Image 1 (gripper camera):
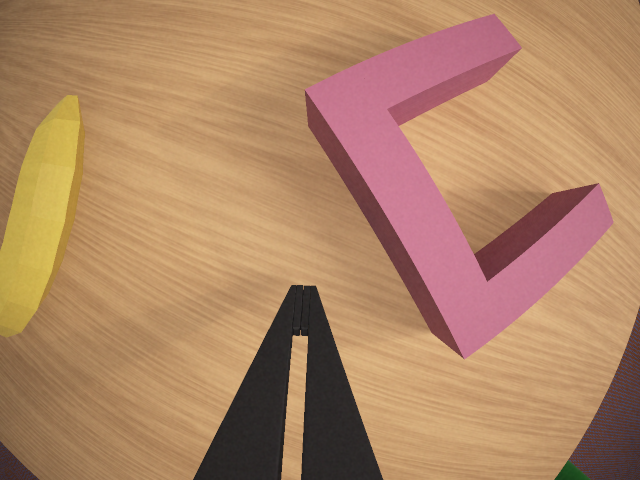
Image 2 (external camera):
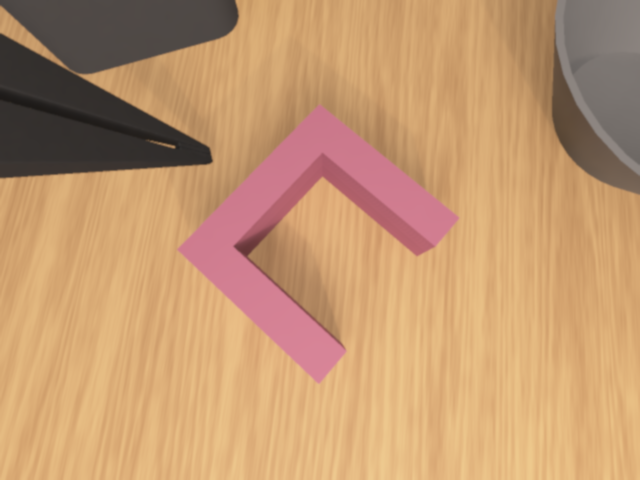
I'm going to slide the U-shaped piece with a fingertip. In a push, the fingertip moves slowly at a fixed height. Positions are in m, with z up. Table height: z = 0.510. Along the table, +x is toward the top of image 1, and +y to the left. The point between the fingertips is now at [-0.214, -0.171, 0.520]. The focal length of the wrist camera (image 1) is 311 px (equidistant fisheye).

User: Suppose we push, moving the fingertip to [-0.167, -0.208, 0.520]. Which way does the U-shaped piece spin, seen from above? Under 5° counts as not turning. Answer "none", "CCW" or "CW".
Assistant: CW

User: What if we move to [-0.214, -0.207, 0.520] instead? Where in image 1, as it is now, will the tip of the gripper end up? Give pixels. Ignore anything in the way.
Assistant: [404, 287]
